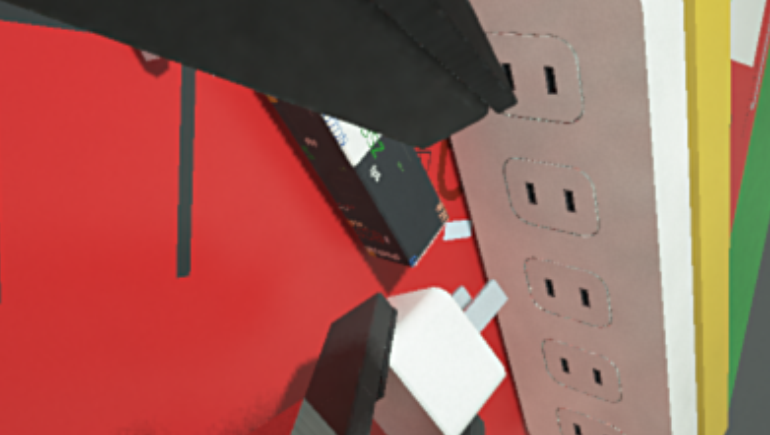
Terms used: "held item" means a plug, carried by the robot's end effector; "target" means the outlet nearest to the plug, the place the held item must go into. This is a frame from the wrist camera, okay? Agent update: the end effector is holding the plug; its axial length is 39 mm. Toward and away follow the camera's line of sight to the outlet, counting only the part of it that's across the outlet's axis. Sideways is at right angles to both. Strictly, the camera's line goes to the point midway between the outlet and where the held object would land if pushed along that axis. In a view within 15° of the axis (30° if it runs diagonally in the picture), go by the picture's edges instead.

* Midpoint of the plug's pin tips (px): (483, 291)
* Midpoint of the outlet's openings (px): (550, 197)
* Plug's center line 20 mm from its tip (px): (437, 344)
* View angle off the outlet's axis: 48°
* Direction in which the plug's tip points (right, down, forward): [0.57, -0.61, 0.55]
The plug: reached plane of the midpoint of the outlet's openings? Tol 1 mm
No
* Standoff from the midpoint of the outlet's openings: 40.2 mm
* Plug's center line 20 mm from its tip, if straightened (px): (437, 344)
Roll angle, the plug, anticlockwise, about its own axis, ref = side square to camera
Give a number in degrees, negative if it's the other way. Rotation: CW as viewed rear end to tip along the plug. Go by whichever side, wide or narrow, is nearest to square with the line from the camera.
-23
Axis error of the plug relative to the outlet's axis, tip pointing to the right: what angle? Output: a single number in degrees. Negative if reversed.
0
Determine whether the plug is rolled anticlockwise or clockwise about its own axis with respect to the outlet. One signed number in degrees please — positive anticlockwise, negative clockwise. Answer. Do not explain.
+28
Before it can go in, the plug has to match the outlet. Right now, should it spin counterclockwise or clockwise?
clockwise
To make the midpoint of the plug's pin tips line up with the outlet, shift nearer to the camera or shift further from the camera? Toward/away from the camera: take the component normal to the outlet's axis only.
Further
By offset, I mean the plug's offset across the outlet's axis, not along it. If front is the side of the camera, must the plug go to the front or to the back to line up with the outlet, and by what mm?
To the back, 1.6 mm.
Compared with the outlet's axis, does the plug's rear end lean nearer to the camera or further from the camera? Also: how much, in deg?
0°
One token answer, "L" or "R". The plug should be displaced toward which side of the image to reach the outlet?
L
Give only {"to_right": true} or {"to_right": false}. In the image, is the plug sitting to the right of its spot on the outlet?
{"to_right": true}
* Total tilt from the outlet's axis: 0°
